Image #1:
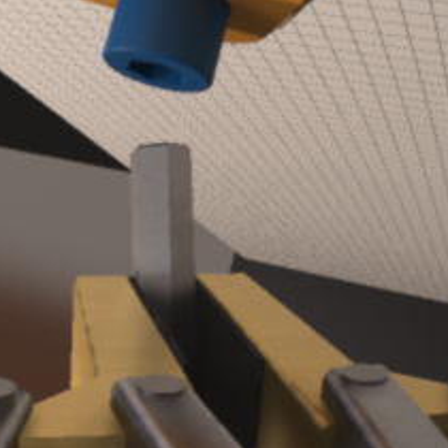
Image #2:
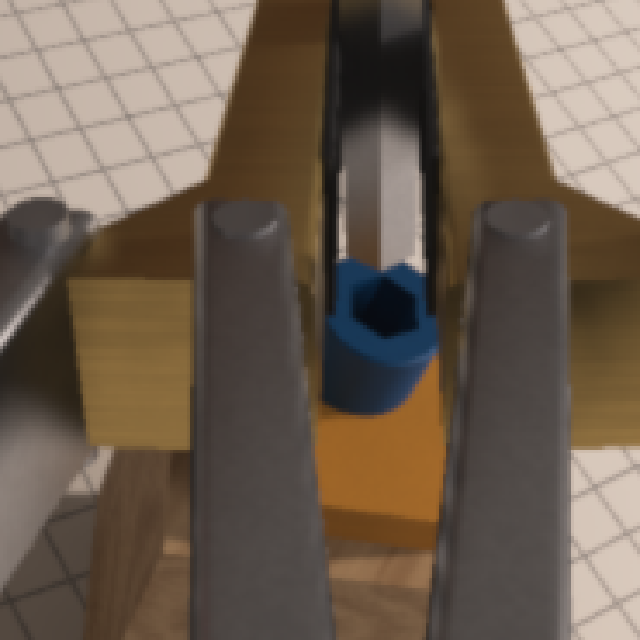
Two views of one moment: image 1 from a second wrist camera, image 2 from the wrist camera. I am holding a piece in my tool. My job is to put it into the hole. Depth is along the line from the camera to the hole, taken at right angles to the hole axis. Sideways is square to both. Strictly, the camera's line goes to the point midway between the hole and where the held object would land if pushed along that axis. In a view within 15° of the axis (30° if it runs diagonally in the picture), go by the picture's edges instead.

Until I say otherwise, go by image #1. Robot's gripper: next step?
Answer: Swing the piece's rear end 18 deg to the left, pivoting on its tip. Move the piece 3.2 mm to the left and 1.9 mm nearer to the camera. Then guide it straight in.
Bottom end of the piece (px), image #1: (160, 147)
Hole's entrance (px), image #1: (156, 72)
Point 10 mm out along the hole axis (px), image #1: (137, 141)
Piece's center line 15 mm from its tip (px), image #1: (163, 257)
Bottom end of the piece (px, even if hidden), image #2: (380, 242)
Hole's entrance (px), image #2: (384, 306)
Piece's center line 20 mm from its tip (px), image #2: (380, 120)
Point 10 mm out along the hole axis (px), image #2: (411, 255)
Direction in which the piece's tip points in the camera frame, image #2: [0.00, 0.74, 0.68]
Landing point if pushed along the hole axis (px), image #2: (355, 291)
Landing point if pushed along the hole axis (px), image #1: (177, 82)
